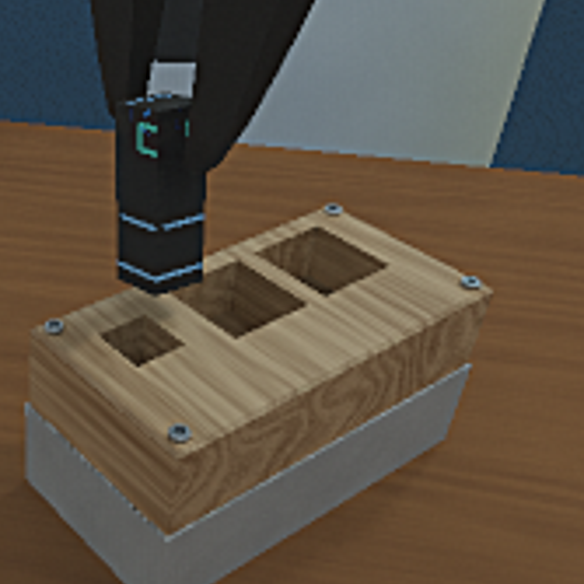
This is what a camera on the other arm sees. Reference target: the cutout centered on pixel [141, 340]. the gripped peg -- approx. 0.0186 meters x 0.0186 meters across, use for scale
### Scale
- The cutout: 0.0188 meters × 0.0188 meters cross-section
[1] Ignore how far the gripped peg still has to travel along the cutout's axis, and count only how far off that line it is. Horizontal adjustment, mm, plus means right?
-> -3.7 mm

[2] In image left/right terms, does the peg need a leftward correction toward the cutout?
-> Yes

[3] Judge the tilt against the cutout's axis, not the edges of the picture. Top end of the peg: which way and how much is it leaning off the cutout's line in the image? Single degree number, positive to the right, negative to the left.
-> -4°

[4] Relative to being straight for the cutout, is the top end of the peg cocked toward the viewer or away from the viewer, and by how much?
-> Away from the viewer, 12°

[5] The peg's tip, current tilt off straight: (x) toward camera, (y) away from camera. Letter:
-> x

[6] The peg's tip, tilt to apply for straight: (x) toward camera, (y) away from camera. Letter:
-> y

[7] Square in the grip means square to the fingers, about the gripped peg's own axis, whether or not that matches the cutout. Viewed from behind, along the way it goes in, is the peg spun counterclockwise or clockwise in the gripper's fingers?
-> clockwise

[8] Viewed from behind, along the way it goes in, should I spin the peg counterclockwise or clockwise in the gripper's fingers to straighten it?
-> counterclockwise

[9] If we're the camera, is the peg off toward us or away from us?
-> away from us
